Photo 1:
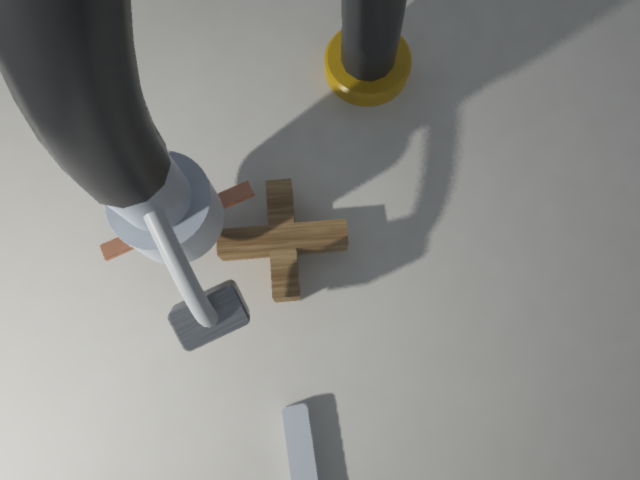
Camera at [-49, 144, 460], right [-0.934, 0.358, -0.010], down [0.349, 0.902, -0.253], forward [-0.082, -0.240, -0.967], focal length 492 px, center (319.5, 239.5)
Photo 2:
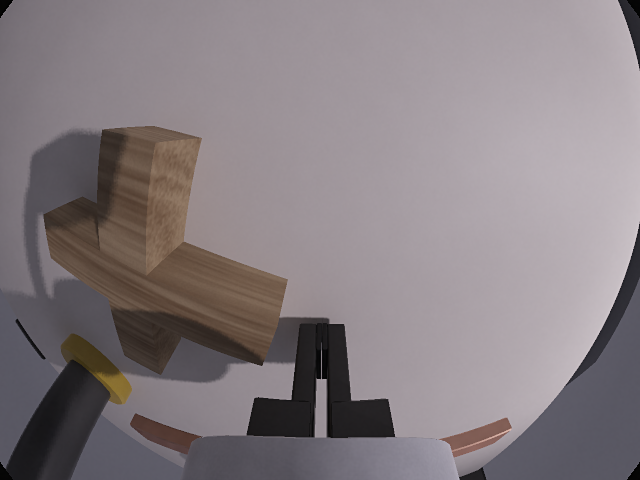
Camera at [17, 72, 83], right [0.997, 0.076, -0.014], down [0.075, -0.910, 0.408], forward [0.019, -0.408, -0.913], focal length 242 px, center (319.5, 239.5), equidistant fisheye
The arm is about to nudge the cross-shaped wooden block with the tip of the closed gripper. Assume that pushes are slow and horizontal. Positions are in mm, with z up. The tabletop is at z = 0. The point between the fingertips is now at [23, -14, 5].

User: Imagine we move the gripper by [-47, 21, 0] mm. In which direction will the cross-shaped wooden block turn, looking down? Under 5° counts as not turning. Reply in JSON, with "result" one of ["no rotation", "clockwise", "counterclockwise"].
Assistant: {"result": "no rotation"}

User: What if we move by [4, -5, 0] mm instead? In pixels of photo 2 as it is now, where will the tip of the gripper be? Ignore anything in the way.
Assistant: [329, 346]

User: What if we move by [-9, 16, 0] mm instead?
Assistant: [304, 312]

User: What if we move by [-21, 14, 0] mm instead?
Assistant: [277, 314]

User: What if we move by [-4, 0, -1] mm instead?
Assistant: [313, 337]
